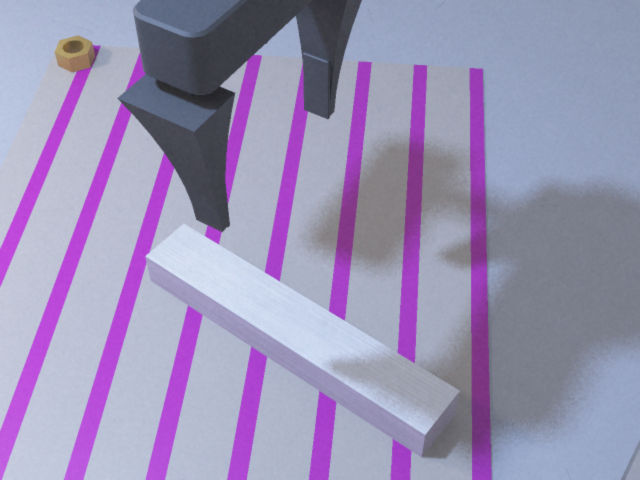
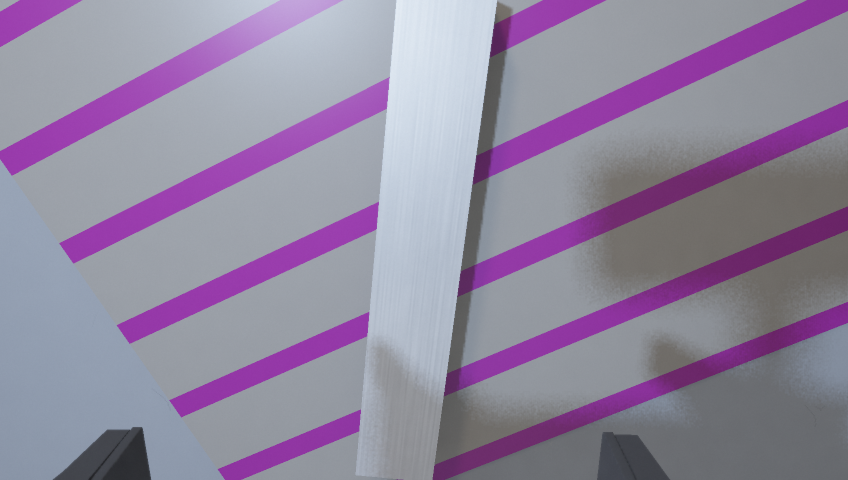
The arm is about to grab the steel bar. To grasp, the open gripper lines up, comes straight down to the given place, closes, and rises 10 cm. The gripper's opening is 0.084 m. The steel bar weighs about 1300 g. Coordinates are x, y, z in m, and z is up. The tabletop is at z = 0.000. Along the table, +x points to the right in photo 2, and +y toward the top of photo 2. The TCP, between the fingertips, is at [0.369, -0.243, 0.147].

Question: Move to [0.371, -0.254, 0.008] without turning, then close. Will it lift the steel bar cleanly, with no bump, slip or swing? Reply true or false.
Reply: true

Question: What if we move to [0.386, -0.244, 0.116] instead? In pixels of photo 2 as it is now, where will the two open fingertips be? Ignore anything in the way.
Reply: [282, 374] and [636, 377]

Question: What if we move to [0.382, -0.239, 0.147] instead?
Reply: [216, 439] and [672, 444]

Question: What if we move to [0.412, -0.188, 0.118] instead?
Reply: [383, 139] and [797, 142]

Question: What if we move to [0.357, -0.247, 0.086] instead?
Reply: [205, 328] and [497, 331]

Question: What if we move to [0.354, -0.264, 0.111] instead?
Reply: [168, 432] and [495, 436]
